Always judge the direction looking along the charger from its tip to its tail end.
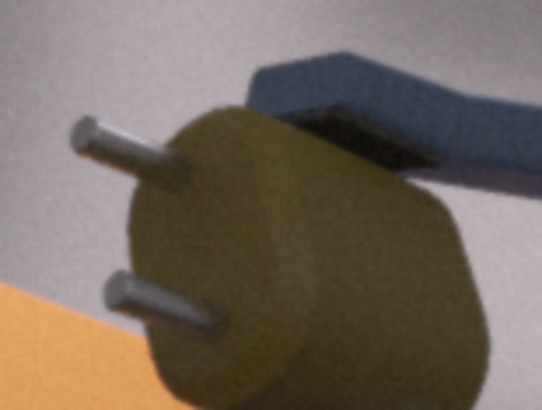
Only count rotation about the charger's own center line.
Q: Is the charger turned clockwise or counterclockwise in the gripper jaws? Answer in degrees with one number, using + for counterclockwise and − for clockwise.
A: 30.3
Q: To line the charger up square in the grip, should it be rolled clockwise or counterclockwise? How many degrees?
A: clockwise, 30.3°
